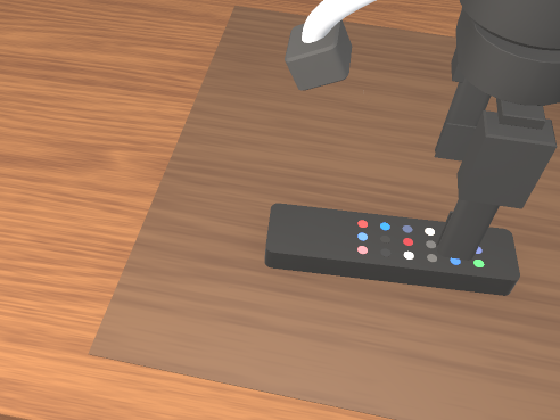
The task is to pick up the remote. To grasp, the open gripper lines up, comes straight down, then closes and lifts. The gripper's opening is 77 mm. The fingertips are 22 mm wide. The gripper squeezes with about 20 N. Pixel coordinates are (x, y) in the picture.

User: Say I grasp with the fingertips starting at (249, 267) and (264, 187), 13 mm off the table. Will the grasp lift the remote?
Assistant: No.
